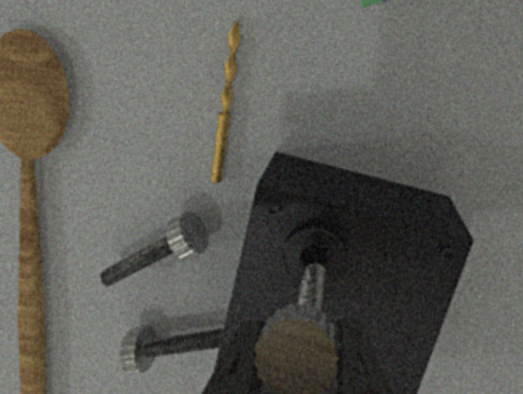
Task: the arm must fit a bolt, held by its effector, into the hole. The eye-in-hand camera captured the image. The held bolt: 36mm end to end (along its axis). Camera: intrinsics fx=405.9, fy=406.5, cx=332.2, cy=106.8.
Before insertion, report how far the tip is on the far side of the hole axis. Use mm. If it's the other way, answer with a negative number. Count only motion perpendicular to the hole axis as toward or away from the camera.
3.6

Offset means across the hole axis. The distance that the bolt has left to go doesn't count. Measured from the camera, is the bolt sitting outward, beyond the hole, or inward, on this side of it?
Outward
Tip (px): (315, 274)
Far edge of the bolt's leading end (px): (314, 285)

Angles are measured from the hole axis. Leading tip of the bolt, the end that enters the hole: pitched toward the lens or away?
Away

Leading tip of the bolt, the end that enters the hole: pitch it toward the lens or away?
Toward the lens
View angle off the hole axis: 33°
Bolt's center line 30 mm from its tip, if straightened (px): (302, 374)
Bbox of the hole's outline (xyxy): [301, 246, 327, 269]

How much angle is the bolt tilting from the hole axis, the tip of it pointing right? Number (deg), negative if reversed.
2
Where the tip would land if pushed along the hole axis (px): (316, 271)
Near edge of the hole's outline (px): (315, 246)
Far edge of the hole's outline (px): (312, 269)
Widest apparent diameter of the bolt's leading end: 23 px
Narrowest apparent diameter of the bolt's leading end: 22 px
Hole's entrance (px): (314, 258)
